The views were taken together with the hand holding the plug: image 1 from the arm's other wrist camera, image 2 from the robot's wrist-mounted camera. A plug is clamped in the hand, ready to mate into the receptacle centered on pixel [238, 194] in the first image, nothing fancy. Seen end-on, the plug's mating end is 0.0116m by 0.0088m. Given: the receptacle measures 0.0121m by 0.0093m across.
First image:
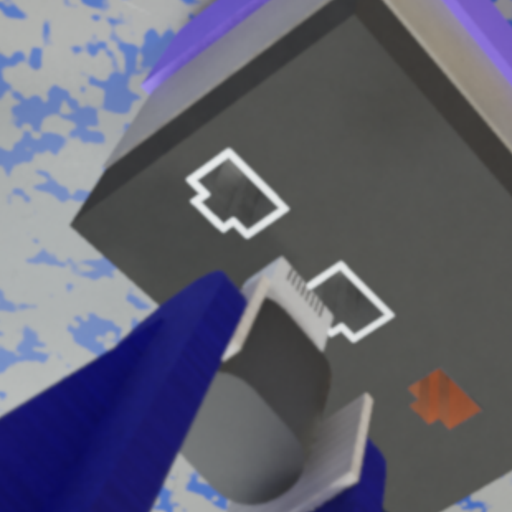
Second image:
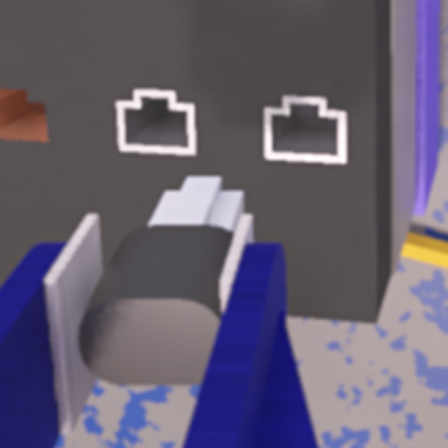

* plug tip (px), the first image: (290, 298)
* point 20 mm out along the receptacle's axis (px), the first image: (210, 268)
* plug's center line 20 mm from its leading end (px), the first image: (258, 376)
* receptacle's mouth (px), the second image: (304, 135)
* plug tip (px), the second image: (206, 209)
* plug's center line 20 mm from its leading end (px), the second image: (176, 283)
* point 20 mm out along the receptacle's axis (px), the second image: (272, 178)
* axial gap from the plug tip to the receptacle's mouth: 20 mm
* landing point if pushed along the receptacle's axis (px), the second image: (246, 162)
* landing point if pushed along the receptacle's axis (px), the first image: (308, 220)
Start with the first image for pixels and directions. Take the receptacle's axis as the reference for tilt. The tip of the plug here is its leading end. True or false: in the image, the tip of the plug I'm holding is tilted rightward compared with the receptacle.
True
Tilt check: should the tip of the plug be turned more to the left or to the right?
left
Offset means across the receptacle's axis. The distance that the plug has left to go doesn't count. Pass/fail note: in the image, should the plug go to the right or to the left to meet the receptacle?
To the left
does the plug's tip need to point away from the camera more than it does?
no
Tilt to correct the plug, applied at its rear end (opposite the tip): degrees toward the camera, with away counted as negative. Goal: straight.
-8°
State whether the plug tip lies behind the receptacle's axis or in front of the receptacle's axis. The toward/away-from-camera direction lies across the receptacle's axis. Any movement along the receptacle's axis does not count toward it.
behind
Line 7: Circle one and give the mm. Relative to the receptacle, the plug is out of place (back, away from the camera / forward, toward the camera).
Back, away from the camera, 1 mm
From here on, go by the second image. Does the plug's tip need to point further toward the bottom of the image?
Yes
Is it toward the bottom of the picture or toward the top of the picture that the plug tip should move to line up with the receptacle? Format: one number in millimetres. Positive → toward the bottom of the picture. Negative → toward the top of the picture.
-6
